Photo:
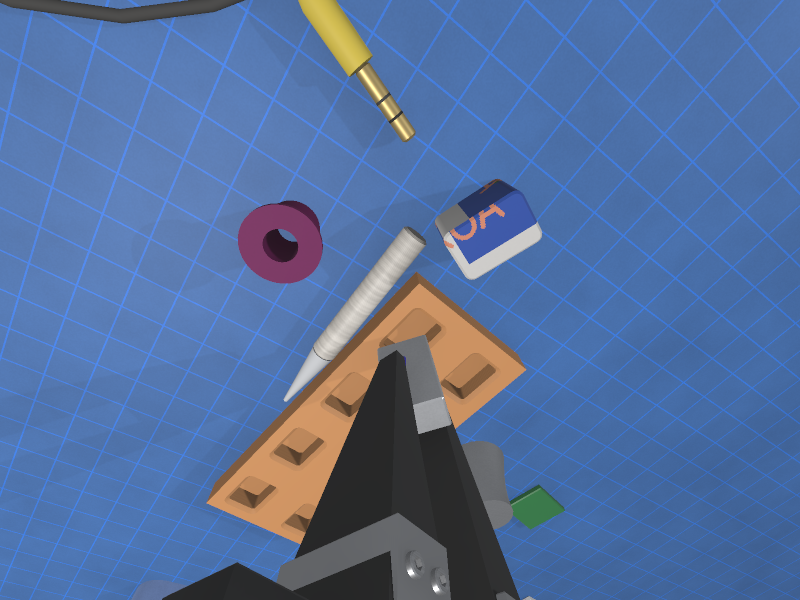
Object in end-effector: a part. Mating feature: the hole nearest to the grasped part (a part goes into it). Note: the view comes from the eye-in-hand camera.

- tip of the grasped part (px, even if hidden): (405, 353)
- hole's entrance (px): (412, 338)
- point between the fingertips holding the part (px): (412, 376)
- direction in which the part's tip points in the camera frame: [-0.11, -0.48, 0.87]
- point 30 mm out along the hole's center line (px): (419, 378)
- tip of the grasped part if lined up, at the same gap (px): (414, 346)
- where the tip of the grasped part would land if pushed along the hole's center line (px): (404, 345)
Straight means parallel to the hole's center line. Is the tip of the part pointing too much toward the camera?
Yes
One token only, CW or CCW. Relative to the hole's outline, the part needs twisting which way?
CCW
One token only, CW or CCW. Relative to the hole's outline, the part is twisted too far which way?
CW
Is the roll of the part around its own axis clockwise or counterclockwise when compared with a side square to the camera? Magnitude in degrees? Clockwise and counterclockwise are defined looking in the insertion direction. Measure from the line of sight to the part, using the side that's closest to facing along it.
7° counterclockwise
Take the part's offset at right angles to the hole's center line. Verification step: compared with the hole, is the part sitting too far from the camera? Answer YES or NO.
YES
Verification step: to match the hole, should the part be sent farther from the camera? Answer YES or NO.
NO
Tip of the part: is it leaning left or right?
Left.
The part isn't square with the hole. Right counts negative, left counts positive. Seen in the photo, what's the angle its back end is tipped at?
-3°
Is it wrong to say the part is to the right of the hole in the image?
Yes
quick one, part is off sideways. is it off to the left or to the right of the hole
to the left
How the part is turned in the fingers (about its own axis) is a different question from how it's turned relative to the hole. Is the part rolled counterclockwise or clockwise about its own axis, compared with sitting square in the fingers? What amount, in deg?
22° clockwise
